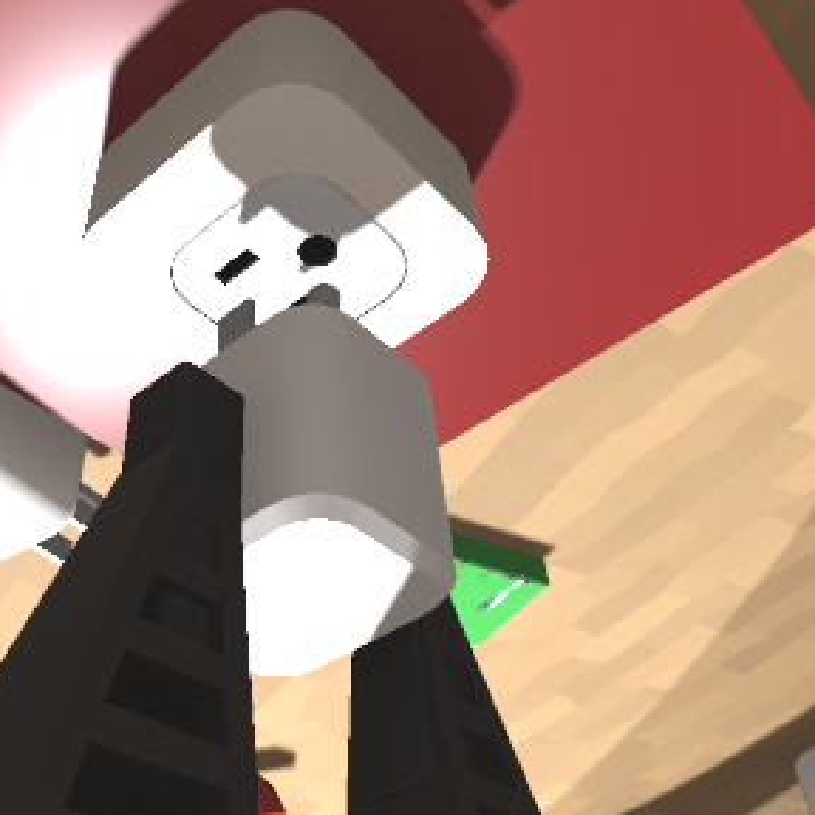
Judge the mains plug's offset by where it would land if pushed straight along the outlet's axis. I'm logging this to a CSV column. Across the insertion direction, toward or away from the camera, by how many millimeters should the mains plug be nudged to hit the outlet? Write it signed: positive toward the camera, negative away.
-1.2

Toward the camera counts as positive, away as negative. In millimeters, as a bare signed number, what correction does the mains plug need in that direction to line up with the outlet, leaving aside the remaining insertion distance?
-1.2

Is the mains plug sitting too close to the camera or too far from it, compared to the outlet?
Too close
